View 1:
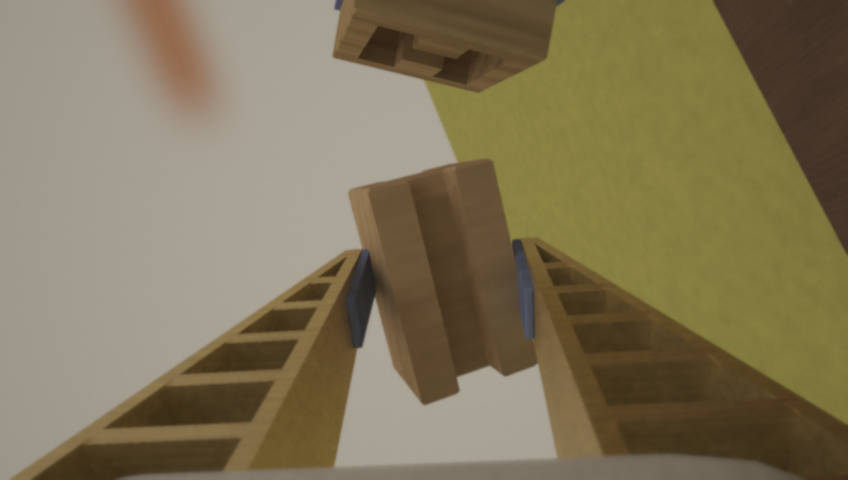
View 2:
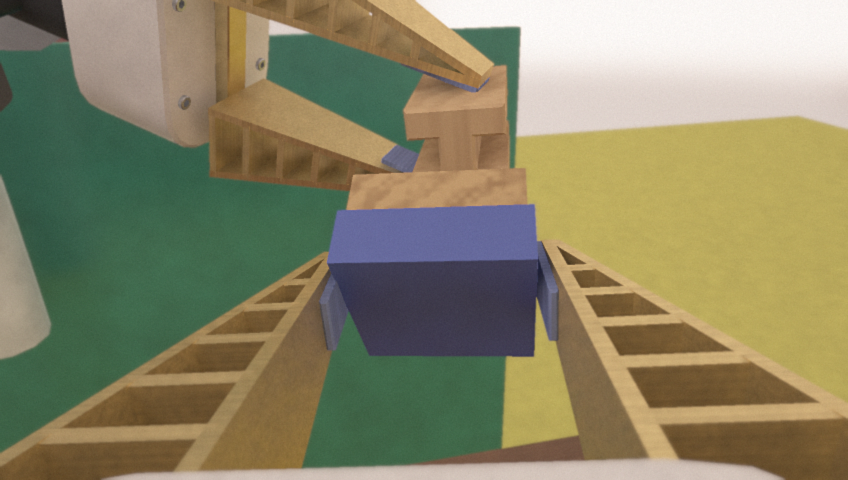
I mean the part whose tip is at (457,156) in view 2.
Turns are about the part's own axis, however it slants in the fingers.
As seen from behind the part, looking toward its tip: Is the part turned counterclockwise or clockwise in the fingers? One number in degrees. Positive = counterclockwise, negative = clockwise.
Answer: -20
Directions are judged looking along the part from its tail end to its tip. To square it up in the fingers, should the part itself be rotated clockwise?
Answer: No
